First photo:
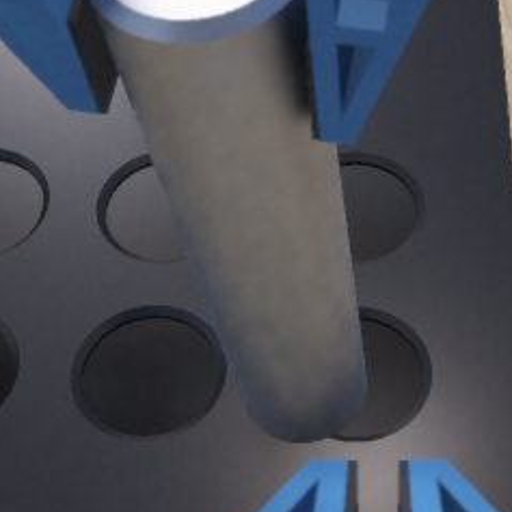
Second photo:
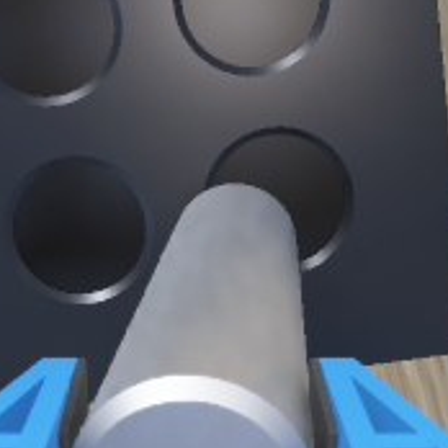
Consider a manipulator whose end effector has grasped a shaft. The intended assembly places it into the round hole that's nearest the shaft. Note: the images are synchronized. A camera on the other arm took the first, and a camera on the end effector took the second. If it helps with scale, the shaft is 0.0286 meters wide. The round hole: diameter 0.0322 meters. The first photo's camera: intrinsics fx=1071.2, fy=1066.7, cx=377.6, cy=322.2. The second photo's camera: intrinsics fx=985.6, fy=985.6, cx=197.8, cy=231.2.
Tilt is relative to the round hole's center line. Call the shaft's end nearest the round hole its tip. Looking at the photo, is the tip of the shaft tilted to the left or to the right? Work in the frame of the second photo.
To the right.
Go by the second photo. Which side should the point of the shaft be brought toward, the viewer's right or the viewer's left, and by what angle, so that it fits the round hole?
The viewer's left, 4°
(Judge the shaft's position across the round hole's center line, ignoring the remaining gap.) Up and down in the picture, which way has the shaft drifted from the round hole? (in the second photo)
Down
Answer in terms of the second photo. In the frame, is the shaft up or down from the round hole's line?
It's down from the line in the frame.
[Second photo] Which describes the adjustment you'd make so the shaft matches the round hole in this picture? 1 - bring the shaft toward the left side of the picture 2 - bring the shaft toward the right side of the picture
2
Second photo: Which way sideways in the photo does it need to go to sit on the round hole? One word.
right
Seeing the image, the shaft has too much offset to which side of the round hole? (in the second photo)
The left
